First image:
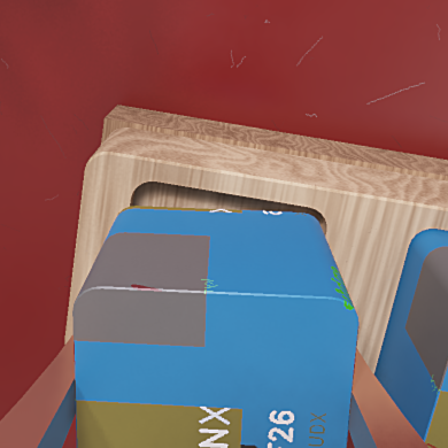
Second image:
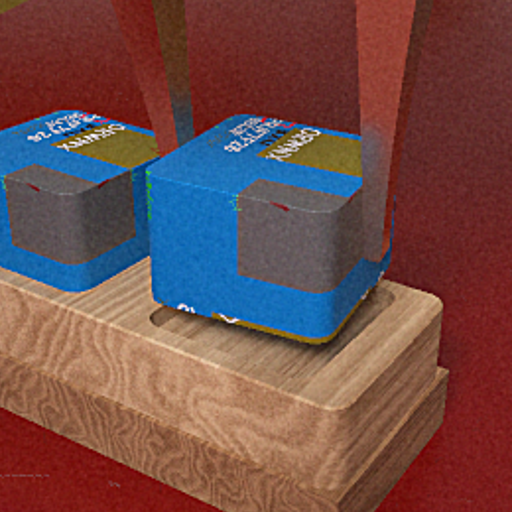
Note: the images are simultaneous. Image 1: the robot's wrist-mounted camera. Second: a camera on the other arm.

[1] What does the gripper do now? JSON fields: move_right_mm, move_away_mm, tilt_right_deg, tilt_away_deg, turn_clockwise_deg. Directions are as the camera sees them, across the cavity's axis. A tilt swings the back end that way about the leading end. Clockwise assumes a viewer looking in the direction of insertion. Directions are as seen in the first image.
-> {"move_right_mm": 0.0, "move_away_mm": 0.2, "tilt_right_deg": 0, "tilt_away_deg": 0, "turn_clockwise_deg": 8}
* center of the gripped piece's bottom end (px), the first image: [215, 302]
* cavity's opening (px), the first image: [215, 283]
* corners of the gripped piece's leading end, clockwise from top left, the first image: [114, 204], [323, 213], [308, 393], [116, 383]
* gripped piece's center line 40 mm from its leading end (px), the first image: [211, 413]
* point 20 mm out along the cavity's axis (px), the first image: [214, 324]
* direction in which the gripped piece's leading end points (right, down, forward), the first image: [0.04, -0.21, 0.98]
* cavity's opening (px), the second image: [276, 306]
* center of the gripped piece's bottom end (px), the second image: [277, 278]
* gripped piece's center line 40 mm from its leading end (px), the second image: [278, 159]
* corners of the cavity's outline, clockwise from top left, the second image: [140, 320], [253, 246], [402, 293], [306, 383]
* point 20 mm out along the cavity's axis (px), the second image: [277, 250]
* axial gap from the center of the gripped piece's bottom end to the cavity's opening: 10.2 mm
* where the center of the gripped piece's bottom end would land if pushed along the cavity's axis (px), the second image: [276, 306]
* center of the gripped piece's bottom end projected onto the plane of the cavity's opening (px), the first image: [215, 283]
